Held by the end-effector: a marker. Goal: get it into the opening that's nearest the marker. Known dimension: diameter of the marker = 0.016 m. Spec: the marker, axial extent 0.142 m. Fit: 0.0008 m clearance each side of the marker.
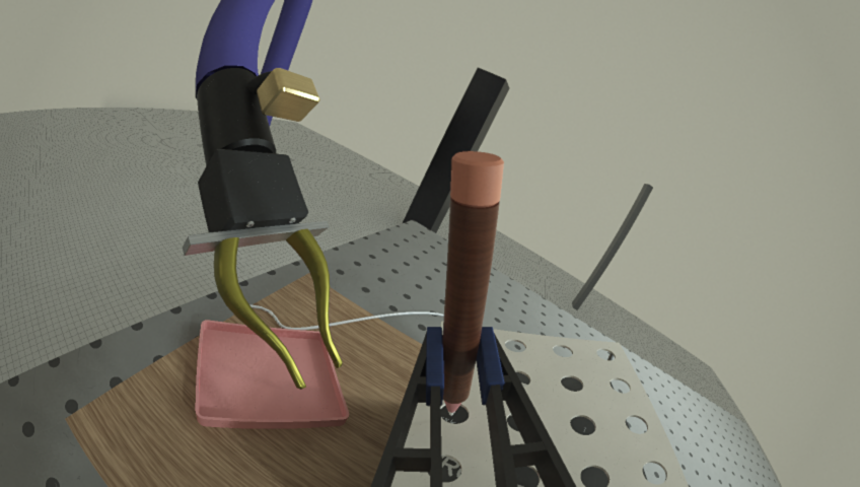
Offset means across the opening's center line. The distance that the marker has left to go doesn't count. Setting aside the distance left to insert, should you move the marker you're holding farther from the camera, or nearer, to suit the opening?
Farther
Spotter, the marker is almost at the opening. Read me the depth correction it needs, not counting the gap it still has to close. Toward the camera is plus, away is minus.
-4 mm
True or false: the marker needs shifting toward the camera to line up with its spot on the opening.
False
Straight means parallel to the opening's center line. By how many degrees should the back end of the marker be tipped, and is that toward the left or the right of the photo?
1.8°, toward the right.
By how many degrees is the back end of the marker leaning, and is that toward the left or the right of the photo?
1.8°, toward the left.
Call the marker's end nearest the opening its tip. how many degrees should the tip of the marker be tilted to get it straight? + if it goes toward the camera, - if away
+11.5°
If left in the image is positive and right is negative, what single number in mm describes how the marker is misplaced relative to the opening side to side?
+2 mm
